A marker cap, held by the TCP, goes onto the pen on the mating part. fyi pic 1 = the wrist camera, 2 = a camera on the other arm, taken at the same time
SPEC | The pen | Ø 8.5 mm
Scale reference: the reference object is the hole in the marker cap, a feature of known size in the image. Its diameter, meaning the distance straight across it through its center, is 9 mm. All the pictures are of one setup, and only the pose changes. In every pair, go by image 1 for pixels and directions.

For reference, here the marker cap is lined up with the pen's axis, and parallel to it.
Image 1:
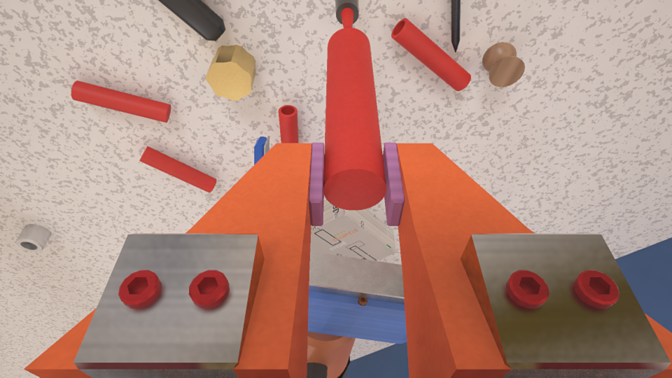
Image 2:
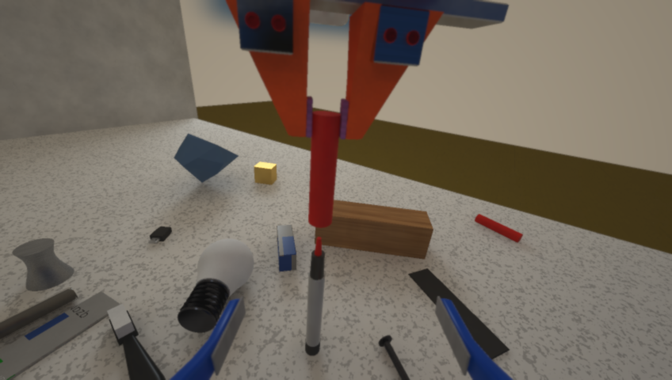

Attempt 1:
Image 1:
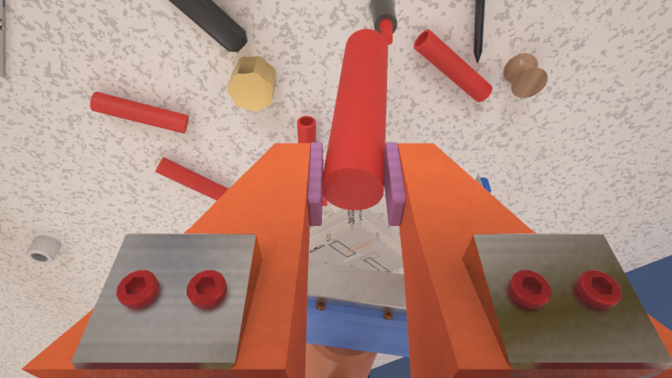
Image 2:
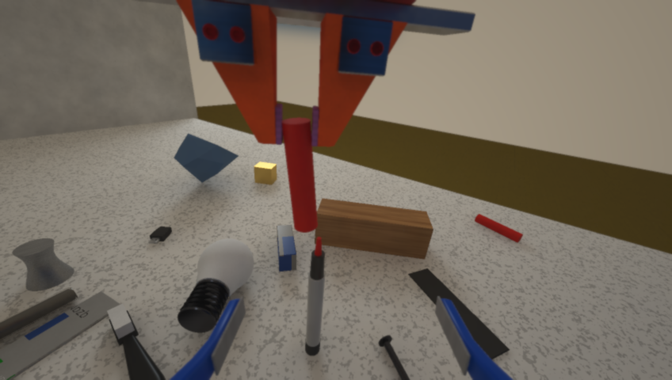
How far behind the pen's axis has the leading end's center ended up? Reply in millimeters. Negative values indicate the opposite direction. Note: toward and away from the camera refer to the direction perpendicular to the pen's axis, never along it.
-3

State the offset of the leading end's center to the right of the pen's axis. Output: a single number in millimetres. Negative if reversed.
-7
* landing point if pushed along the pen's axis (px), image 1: (365, 37)
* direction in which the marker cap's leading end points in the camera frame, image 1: [0.10, -0.74, 0.66]
